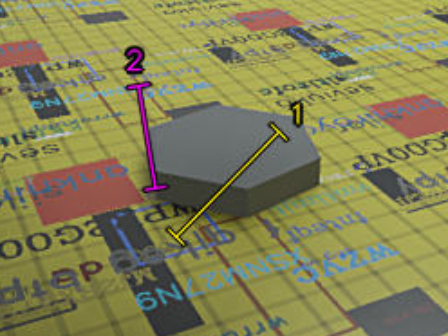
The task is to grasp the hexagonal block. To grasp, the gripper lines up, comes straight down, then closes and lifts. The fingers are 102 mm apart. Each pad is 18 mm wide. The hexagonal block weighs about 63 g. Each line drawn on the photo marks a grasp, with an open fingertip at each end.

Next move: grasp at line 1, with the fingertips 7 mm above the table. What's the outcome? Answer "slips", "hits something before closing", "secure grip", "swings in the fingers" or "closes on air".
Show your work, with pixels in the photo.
Open fingertips: (176, 236) and (278, 132)
Way in: a finger hits the hexagonal block at (295, 121).
Answer: hits something before closing
